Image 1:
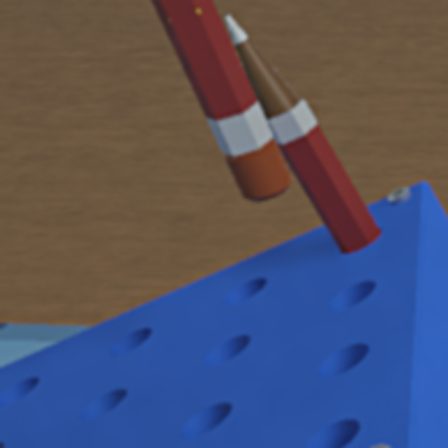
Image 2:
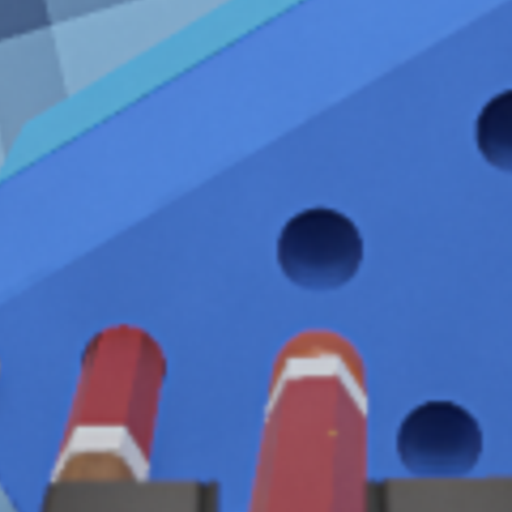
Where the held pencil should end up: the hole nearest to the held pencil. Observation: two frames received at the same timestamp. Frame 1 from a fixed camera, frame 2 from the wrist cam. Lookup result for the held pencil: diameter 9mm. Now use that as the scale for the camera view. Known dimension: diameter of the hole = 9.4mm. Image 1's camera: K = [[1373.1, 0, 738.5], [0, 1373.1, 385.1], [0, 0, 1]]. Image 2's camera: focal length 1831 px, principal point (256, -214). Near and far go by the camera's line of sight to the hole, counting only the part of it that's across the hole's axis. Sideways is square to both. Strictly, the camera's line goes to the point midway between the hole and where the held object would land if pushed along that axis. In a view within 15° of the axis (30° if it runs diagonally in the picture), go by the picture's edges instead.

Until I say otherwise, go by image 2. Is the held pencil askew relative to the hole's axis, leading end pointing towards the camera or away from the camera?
away
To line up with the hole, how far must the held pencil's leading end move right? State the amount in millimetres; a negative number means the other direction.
0.9
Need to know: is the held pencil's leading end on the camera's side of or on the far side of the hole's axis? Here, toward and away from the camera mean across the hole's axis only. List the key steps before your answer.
Image 2: leading end at (319, 374), hole at (319, 249)
Image 1: leading end at (269, 192), hole at (352, 295)
Let g be the gap along the axis, d the offset away from image 2's camera, and s the offset to the right in image 2
s ≈ -0.9 mm
In image 2 it looks 11.6 mm out along the axis: 0.32 g + 0.95 d + 0.01 s = 11.6
In image 1 it looks 22.4 mm out along the axis: 0.94 g + 0.24 d - 0.25 s = 22.4
Solving: g = 22.4 mm, d = 4.7 mm
=> far side
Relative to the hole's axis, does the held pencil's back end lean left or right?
left
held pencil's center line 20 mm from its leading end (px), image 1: (221, 85)
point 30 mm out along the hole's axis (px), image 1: (264, 152)
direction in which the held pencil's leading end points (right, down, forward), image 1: [0.22, 0.81, 0.54]
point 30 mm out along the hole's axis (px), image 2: (327, 356)
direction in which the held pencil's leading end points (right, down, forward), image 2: [0.06, 0.06, 1.00]
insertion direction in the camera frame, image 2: [0.01, -0.07, 1.00]
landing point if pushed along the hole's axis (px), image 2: (314, 293)
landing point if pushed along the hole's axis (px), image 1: (334, 296)
